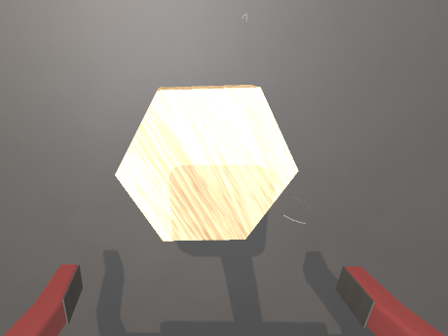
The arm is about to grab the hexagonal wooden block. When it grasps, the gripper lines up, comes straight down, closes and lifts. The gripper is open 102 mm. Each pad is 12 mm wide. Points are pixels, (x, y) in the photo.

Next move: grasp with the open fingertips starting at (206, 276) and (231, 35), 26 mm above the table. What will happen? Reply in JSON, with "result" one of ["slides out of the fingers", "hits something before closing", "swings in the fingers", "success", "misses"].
{"result": "misses"}
